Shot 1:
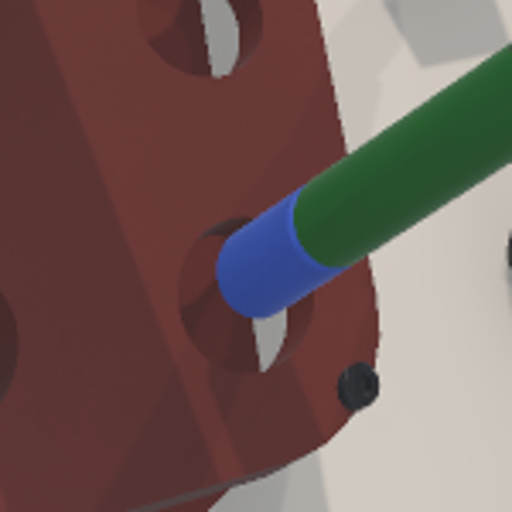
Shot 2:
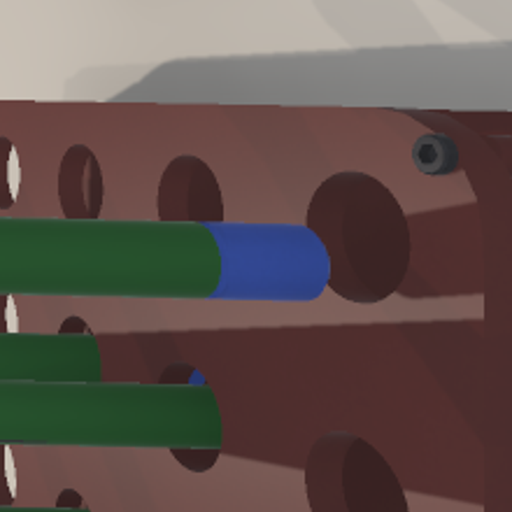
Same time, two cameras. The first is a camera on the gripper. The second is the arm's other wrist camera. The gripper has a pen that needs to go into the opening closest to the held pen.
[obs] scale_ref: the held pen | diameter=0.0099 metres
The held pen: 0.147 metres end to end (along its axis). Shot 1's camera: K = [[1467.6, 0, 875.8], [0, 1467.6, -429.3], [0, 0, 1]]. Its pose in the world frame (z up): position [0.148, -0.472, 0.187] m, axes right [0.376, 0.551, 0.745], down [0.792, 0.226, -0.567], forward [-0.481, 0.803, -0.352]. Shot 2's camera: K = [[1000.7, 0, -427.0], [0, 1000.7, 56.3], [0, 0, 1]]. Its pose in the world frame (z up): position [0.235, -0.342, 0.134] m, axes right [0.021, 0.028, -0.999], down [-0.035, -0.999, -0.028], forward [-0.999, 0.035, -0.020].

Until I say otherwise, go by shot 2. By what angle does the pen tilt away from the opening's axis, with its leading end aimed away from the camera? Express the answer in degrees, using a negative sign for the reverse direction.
0

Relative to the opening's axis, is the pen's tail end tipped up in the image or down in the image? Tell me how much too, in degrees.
0°

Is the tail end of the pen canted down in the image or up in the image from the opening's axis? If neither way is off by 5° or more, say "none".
none
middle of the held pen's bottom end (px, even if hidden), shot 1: (252, 275)
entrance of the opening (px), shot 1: (248, 293)
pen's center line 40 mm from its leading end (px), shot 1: (489, 117)
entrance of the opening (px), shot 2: (354, 236)
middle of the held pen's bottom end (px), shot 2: (306, 262)
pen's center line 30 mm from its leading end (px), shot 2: (79, 257)
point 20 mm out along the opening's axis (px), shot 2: (203, 232)
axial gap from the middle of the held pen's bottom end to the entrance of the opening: 6.3 mm
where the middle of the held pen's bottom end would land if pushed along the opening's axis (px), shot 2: (353, 263)
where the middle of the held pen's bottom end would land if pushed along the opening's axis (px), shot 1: (219, 297)

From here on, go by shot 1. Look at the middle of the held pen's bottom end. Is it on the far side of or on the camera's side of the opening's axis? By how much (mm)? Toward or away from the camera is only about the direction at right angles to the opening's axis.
camera's side, 3.3 mm

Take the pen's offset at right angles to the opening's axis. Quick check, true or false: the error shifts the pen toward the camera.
True
